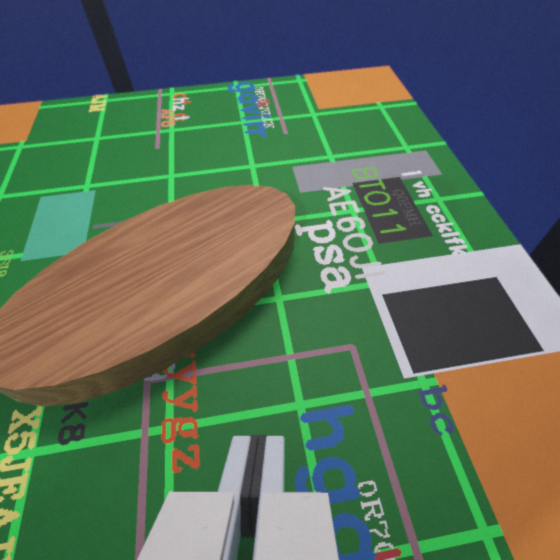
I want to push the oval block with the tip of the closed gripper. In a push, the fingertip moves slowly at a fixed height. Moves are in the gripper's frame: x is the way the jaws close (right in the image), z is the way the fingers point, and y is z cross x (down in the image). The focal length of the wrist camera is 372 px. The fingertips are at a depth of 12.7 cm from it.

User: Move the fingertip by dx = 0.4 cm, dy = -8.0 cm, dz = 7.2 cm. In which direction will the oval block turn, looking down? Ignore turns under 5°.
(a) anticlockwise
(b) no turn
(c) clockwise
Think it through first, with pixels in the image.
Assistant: The push goes from (259, 450) to (275, 225).
In the image, it goes mostly up.
The center of mass is at (161, 280). Projected to the push's height, it's at (159, 275).
The push's line passes right of the center of mass.
Pushing up, right of the center of mass, turns it counterclockwise.
Answer: a

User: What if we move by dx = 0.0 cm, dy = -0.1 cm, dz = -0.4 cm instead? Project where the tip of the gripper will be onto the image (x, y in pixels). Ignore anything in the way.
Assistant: (258, 453)

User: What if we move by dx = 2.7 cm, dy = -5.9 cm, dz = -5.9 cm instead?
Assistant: (391, 313)

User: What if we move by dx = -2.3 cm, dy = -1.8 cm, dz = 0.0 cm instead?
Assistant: (191, 398)

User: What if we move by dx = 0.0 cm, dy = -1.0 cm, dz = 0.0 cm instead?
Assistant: (258, 421)
